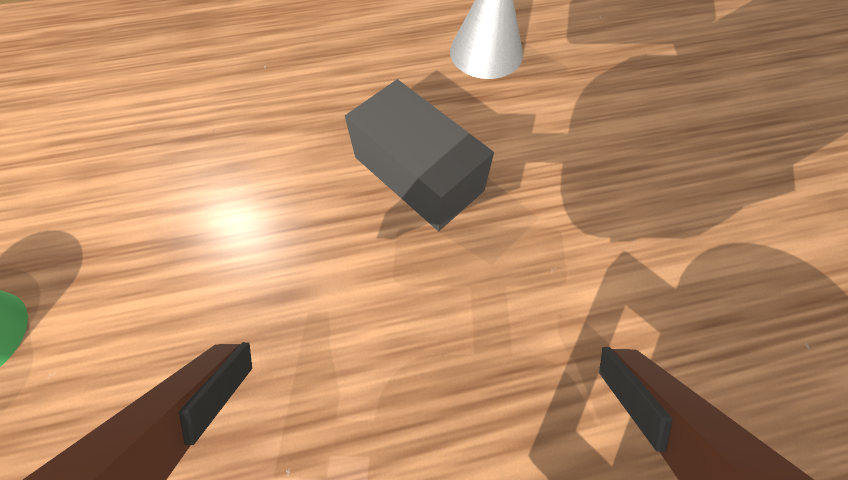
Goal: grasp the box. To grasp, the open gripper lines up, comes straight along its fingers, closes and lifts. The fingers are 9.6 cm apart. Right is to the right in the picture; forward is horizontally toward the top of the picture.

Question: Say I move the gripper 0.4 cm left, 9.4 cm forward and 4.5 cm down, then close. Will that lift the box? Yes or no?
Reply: Yes

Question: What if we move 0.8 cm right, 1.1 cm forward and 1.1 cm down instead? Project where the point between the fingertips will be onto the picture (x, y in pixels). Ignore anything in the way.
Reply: (450, 325)
